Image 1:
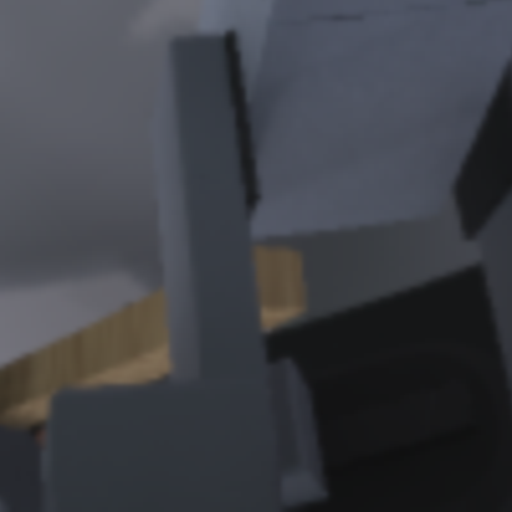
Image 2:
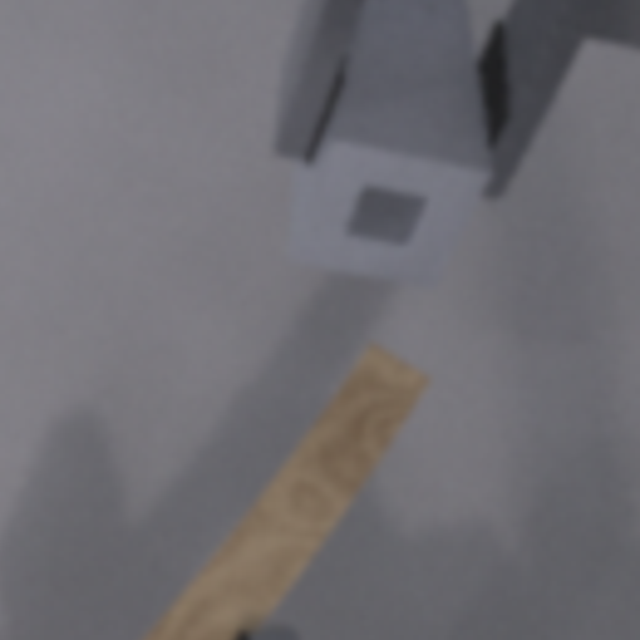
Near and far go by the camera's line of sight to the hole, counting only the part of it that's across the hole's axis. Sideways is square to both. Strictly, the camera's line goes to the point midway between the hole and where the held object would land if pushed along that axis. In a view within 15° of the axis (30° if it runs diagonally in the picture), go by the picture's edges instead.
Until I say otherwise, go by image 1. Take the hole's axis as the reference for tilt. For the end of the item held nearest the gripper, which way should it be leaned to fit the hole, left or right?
right
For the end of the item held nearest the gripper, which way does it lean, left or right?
left
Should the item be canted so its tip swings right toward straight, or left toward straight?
Left
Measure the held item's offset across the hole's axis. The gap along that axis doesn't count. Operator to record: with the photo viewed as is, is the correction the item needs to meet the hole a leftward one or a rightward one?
Leftward
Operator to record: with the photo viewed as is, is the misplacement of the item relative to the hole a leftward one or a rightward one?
Rightward
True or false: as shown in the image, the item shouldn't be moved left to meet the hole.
False
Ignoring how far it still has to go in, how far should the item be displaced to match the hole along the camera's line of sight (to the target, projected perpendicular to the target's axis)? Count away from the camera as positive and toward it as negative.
+2 mm
